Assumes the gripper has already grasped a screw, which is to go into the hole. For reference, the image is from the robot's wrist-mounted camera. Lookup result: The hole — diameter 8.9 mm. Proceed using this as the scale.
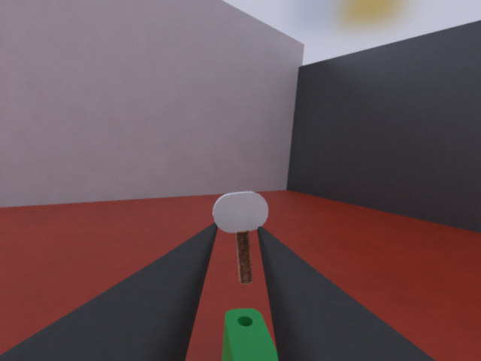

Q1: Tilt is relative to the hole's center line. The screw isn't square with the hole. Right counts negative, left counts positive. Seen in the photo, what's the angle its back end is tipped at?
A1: 9°

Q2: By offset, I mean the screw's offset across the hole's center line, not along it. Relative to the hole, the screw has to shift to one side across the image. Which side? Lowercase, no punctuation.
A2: right

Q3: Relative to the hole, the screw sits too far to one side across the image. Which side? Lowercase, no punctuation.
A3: left
